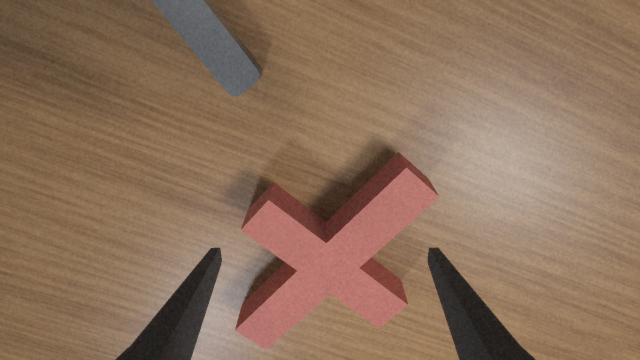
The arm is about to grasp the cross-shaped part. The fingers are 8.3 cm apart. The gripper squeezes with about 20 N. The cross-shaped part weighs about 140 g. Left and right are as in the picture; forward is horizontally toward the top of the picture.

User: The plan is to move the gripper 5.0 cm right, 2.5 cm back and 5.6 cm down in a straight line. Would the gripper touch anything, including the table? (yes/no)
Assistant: no
